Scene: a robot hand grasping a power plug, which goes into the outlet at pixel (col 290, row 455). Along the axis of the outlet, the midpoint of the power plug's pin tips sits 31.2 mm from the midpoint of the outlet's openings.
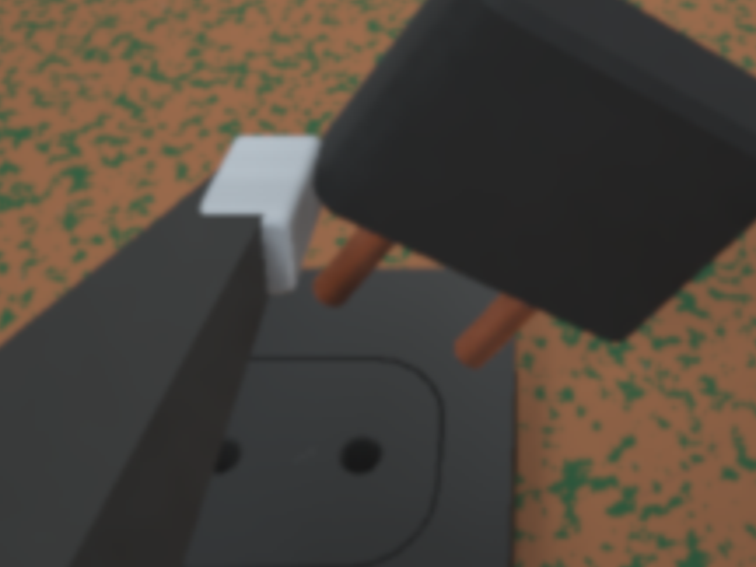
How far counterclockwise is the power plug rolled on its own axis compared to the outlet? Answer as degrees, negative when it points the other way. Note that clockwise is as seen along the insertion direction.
0
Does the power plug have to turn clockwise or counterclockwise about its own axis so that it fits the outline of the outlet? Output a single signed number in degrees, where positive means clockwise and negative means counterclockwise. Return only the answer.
0
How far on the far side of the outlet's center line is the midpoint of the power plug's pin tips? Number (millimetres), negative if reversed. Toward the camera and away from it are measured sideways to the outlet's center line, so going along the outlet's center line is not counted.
-8.2
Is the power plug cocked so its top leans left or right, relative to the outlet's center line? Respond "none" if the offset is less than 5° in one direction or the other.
Right
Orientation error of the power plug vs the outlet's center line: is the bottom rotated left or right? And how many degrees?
34° left
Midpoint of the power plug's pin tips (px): (399, 325)
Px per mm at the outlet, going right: 7.7
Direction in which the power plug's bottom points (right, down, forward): [-0.57, 0.66, 0.49]
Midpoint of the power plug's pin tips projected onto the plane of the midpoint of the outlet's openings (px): (417, 478)
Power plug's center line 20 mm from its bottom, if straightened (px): (384, 203)
